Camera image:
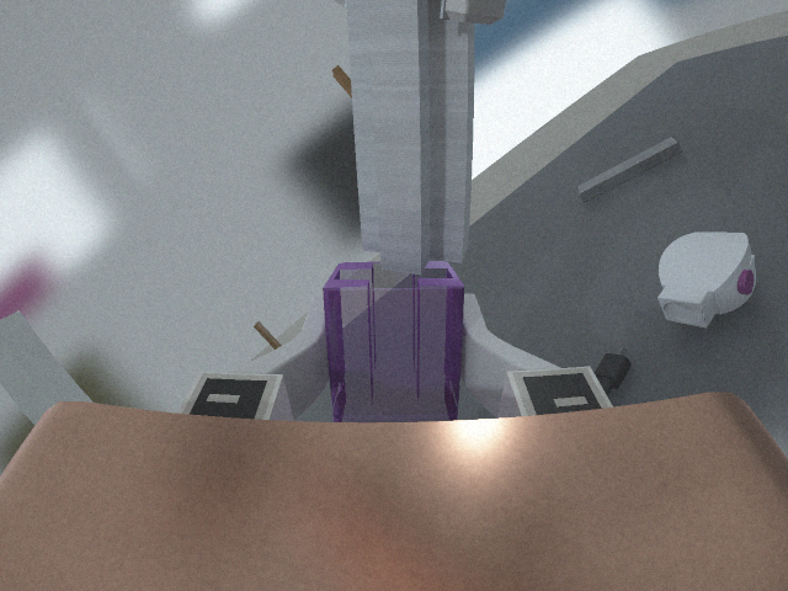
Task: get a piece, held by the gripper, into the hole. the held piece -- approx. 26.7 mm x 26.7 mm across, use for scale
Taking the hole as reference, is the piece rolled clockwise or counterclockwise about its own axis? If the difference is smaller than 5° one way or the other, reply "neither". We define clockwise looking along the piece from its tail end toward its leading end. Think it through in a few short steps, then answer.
Across its leading end, its midline runs from (369, 242) to (465, 254)
Matched to the hole, that would run from (366, 249) to (465, 246)
So it's rolled about 19° clockwise
Answer: clockwise
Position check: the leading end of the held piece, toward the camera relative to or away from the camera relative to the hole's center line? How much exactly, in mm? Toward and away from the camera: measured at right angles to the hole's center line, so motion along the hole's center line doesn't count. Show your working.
Leading end at (416, 248), hole at (393, 273)
Gap along the axis ≈ 4.4 mm
Pushed straight in, it lands at (416, 264)
Its miss has a component of 9.1 px away from the camera
Scale that way ≈ 0.82 px/mm
Offset = 9.1 / 0.82 = 11.1 mm
Answer: away, 11.1 mm
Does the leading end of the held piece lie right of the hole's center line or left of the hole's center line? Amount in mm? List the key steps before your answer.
Leading end at (416, 248), hole at (393, 273)
Gap along the axis ≈ 4.4 mm
Pushed straight in, it lands at (416, 264)
Its miss has a component of 22.6 px right
Scale that way ≈ 3.9 px/mm
Offset = 22.6 / 3.9 = 5.8 mm
Answer: right, 5.8 mm
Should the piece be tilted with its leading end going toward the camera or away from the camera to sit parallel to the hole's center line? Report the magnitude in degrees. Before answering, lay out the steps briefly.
If it were straight, the piece would be seen about 81° from end-on
It's seen about 63° from end-on
Its tail end leans 81 - 63 = 18° toward the camera, so its leading end points away from the camera
Answer: toward, 18°
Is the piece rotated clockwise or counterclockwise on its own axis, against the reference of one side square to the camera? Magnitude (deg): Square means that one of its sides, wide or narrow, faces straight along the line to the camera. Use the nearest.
clockwise, 16°
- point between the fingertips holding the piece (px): (410, 12)
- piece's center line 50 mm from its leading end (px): (412, 54)
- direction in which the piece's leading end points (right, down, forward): [0.03, 0.84, 0.55]
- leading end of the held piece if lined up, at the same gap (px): (393, 255)
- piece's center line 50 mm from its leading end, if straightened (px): (413, 63)
